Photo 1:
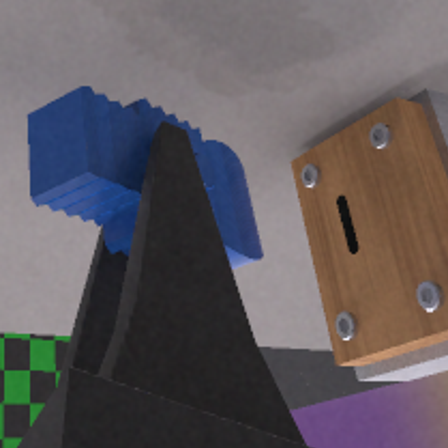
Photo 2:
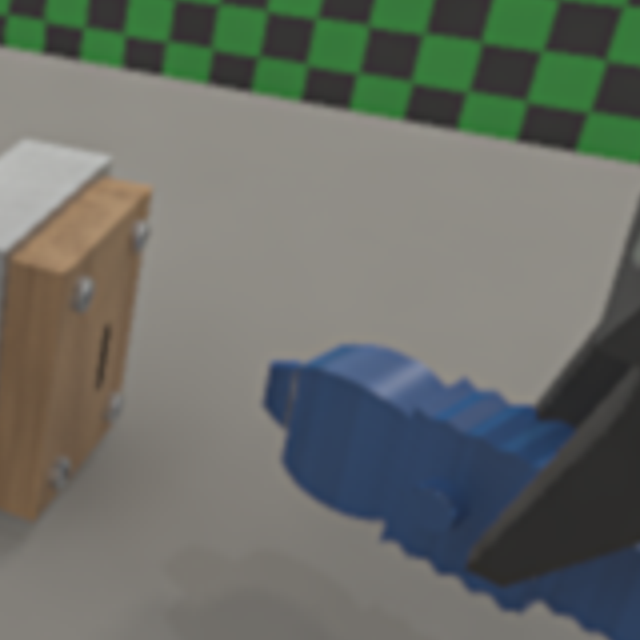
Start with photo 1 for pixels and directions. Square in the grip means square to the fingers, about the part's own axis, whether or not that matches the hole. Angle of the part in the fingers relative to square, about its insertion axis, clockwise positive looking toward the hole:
+21°

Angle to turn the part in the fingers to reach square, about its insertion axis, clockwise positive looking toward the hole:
-21°

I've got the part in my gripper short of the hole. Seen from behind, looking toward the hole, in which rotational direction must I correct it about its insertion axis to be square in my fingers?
Counter-clockwise

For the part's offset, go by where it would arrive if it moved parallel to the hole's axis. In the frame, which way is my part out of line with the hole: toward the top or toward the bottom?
bottom

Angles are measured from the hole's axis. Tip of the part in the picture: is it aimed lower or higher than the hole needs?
lower

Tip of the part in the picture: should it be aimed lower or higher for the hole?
higher

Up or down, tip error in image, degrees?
Down 8°

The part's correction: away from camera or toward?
Toward the camera.

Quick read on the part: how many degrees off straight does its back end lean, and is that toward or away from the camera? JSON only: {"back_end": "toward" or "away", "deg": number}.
{"back_end": "toward", "deg": 19}

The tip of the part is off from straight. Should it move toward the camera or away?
toward
